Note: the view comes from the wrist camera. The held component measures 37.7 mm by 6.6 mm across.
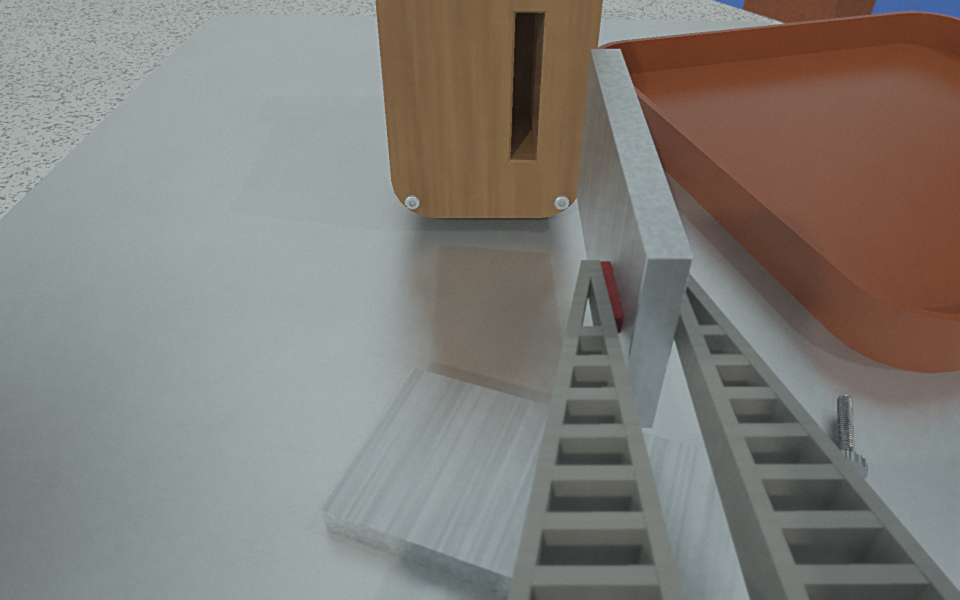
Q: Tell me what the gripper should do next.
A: Move the held component 14.7 mm to the left and 7.1 mm toward the viewer. Then slide it straight in.

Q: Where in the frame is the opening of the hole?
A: [526, 92]

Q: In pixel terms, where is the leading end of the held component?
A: [596, 127]

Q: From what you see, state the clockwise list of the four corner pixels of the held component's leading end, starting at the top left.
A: [590, 48], [620, 48], [602, 194], [576, 194]

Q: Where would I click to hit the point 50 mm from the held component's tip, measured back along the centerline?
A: [627, 255]

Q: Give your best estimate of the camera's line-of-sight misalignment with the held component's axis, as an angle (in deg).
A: 28 deg

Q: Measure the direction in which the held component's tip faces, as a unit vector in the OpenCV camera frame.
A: [0.01, -0.66, 0.75]

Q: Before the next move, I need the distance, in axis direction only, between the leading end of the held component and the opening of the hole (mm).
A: 13.6 mm

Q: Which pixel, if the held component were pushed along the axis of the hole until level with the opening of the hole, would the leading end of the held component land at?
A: [589, 103]

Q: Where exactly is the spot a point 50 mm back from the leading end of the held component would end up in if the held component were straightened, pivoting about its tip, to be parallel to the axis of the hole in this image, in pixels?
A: [632, 248]
